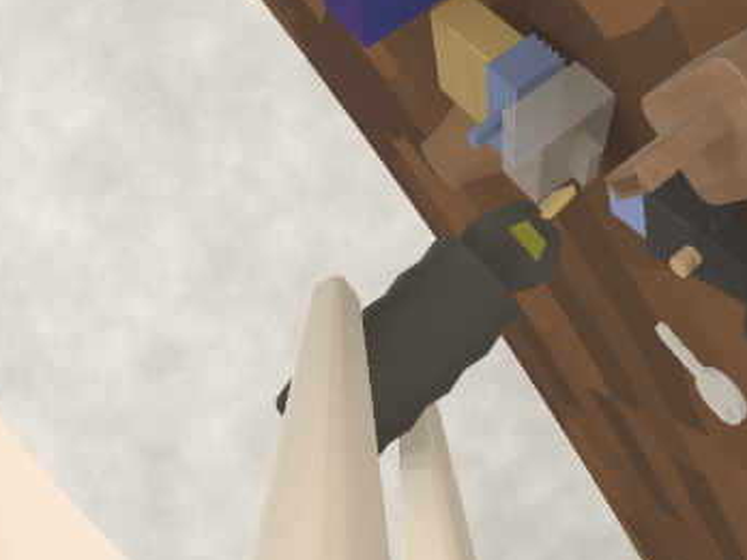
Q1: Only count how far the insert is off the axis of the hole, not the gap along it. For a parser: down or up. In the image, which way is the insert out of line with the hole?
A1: up
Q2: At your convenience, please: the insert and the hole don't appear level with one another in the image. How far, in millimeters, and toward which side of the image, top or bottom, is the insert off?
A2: Toward the top, 5 mm
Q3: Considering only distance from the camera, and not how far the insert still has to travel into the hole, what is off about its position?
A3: It is too close to the camera
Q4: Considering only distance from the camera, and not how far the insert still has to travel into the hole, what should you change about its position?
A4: Move it farther from the camera
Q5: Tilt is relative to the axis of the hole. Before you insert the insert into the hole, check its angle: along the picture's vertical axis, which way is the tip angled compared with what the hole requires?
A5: Up
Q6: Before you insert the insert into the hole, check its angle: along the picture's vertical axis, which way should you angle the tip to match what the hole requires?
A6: Down
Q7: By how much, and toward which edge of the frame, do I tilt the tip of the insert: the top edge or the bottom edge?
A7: 6° toward the bottom edge
